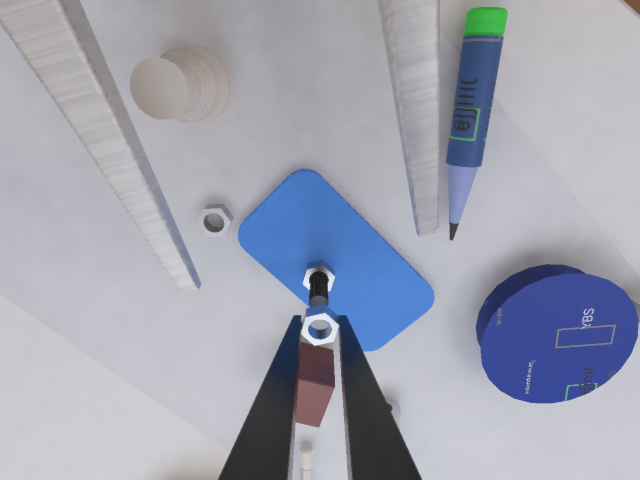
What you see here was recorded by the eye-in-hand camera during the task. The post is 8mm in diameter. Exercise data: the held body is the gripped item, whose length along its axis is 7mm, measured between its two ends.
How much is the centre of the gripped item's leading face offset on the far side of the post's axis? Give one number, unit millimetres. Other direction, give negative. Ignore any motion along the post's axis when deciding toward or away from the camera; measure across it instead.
+3.1
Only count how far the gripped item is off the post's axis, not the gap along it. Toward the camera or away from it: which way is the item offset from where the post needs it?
Away
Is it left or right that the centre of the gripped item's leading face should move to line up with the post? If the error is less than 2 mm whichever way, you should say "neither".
neither
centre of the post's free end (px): (318, 303)
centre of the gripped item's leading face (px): (319, 319)
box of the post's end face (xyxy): [309, 295, 328, 312]
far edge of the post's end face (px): (318, 312)
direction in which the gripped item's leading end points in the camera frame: [0.00, -0.37, 0.93]
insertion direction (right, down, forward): [0.00, -0.37, 0.93]
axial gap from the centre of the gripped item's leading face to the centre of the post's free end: 6.8 mm
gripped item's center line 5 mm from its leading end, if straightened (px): (319, 326)
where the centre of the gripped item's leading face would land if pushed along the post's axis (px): (319, 310)
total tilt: 0.0 degrees
